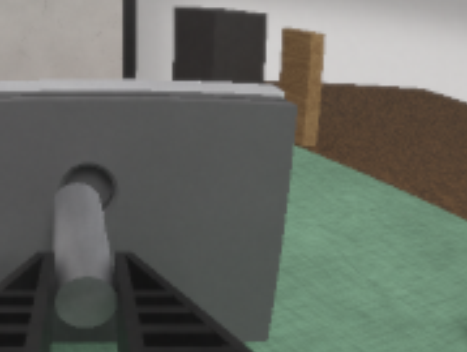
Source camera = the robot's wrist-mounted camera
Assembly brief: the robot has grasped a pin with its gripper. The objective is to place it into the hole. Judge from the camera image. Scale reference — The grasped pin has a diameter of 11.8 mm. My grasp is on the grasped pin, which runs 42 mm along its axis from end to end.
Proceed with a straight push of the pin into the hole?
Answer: Not yet. Tilt the pin's rear end 3° left and 7° to the near side, pivoting on its tip. Shift the pin 3 mm right and 2 mm to the near side. Then guide it straight in.
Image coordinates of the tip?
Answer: (76, 204)
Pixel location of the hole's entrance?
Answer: (88, 191)
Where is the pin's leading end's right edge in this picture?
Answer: (100, 204)
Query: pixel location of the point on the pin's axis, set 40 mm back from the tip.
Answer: (85, 297)
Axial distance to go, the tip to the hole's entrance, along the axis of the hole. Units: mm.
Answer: 4 mm
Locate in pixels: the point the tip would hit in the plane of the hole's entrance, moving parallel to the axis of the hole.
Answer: (77, 199)
